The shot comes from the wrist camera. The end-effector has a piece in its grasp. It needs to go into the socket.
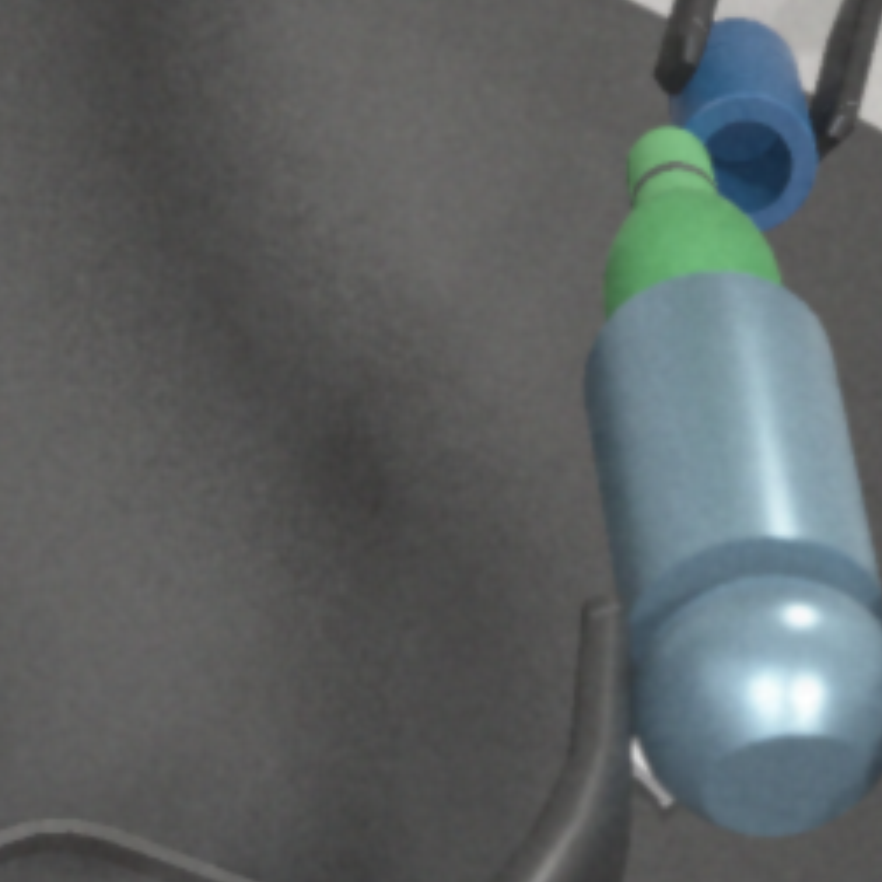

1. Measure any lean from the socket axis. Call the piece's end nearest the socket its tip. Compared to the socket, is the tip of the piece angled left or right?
Left.
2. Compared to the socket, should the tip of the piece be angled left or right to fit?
Right.
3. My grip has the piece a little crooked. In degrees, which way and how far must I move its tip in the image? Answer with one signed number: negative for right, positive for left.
-4°
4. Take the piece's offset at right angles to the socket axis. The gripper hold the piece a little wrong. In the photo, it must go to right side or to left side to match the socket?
Right side
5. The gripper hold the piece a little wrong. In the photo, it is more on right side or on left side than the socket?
Left side
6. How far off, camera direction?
1.2 mm too close to the camera.
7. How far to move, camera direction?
1.2 mm away from the camera.
